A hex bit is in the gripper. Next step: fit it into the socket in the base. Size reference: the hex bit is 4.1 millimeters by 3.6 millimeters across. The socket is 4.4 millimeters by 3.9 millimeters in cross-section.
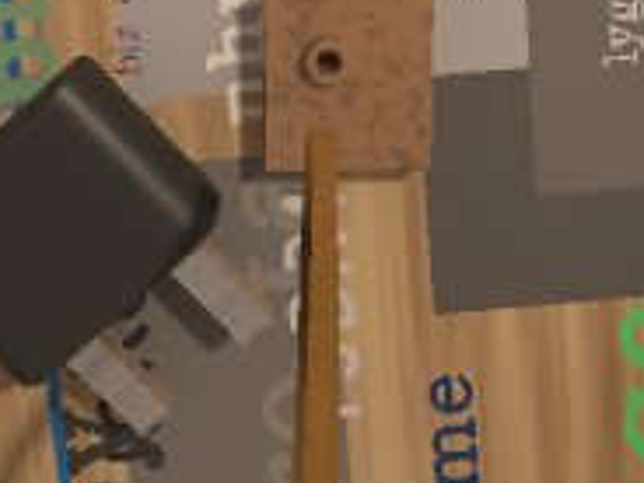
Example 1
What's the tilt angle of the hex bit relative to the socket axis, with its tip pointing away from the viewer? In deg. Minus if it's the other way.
-20
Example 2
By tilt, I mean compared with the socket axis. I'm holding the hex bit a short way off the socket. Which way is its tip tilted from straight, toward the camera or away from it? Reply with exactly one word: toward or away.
toward
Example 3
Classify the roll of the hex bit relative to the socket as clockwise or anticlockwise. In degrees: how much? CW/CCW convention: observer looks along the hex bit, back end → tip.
Hard to tell from this view: somewhere between 18 degrees clockwise and 13 degrees anticlockwise. A closer look or another angle would help.
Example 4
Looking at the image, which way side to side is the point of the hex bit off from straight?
Right
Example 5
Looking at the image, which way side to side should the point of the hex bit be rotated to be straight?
Left
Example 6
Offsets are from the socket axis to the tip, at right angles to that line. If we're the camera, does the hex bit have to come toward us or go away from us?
toward us
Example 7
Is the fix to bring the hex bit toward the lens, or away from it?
Toward the lens, 2 mm.
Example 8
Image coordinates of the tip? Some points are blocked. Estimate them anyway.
(321, 136)
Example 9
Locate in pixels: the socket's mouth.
(328, 62)
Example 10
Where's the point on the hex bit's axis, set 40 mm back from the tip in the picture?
(316, 421)
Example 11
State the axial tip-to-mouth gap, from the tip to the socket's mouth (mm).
28 mm
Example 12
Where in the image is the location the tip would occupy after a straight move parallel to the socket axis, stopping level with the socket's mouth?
(317, 75)
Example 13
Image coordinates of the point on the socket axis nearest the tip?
(334, 121)
